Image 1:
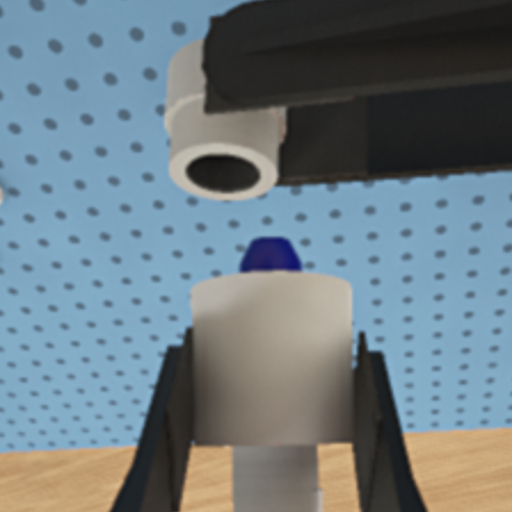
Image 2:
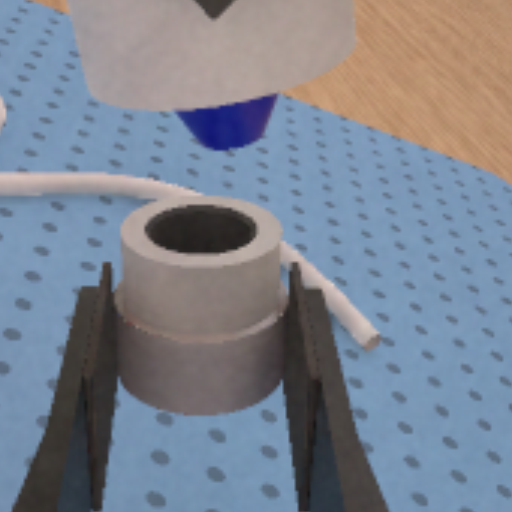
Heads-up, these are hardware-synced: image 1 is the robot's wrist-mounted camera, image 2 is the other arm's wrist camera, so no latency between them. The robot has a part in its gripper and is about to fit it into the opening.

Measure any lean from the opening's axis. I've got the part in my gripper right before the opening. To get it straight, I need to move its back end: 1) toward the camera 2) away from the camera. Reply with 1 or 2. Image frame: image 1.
1
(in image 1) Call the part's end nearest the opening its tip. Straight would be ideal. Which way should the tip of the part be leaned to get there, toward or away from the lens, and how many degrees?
Away from the lens, 9°
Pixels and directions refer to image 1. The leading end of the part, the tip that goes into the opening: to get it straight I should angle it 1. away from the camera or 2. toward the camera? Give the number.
1
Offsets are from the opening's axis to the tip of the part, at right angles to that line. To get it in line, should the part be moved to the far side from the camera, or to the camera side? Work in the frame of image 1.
To the far side from the camera, 6.7 mm.
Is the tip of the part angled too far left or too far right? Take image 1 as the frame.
Too far left
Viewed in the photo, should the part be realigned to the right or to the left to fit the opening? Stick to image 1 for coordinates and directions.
Left
